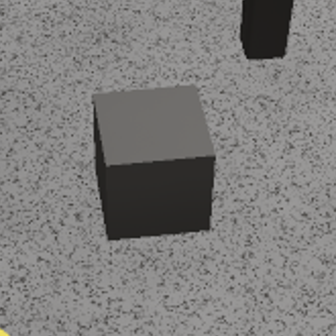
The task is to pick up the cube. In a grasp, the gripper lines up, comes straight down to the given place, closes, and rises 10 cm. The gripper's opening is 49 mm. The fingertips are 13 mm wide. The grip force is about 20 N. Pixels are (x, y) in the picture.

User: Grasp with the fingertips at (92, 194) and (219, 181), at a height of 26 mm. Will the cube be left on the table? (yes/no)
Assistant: no
